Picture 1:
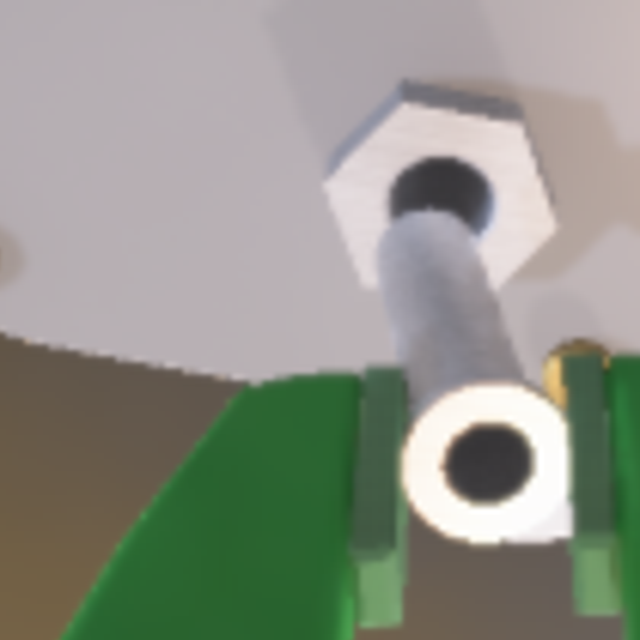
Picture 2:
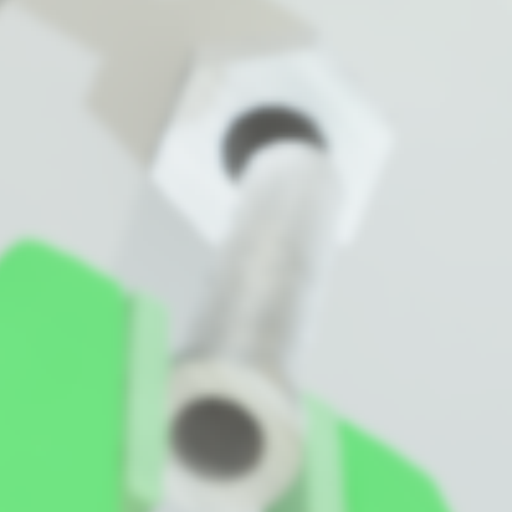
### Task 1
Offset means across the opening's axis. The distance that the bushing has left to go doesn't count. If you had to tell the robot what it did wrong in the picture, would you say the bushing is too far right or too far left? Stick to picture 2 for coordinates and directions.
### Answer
I'd say it's too far right.
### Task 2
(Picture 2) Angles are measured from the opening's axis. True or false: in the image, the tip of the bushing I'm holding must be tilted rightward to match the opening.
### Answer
False
